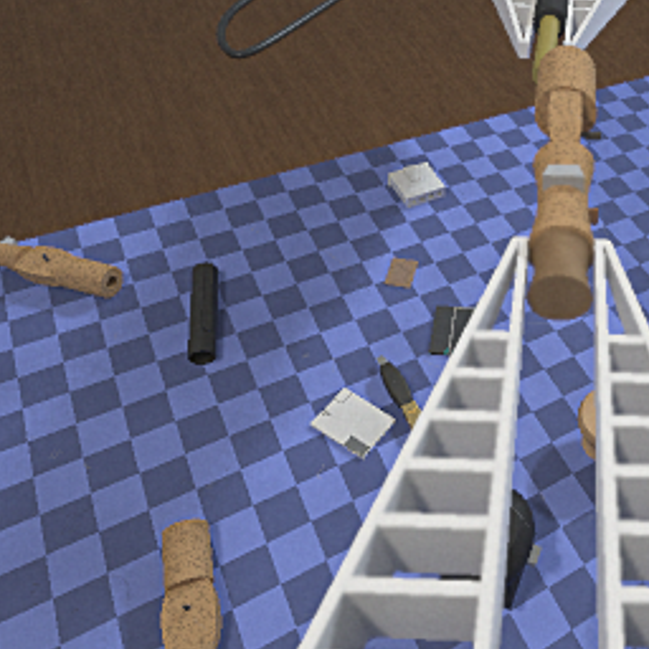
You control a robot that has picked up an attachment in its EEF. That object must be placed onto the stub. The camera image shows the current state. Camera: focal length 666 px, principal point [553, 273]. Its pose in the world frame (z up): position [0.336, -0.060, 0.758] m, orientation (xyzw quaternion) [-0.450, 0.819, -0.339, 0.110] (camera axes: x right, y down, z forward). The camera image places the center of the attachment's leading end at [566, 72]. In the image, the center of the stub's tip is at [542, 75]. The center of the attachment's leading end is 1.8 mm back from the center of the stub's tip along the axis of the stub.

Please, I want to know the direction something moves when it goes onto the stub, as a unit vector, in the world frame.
[0.78, -0.62, -0.07]
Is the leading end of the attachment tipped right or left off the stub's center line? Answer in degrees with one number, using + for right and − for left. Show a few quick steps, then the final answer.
Leading end at [566, 72]
50 mm back along its center line: [563, 170]
If it were straight, that would be at [558, 170]
The difference has a component of 5.0 px right
At about 4.08 px/mm, that's 5.0 / 4.08 = 1.2 mm
Its rear end leans asin(1.2 / 50) = 1° that way, so its leading end points left
Answer: -1
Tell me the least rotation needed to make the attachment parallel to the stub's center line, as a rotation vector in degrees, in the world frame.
[0, 0, -1]
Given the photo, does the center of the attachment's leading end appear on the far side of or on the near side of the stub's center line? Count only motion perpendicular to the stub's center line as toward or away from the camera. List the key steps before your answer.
Leading end at [566, 72], stub at [542, 75]
Gap along the axis ≈ 1.8 mm
Pushed straight on, it lands at [566, 69]
Its miss has a component of 9.4 px to the near side
Scale that way ≈ 3.06 px/mm
Offset = 9.4 / 3.06 = 3.1 mm
Answer: Near side
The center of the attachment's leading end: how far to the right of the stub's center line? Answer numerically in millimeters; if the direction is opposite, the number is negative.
7.0
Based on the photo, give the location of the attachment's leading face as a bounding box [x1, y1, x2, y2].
[538, 45, 595, 97]
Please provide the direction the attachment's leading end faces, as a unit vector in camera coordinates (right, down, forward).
[0.03, -0.70, 0.71]
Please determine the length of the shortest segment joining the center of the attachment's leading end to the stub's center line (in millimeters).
7.7
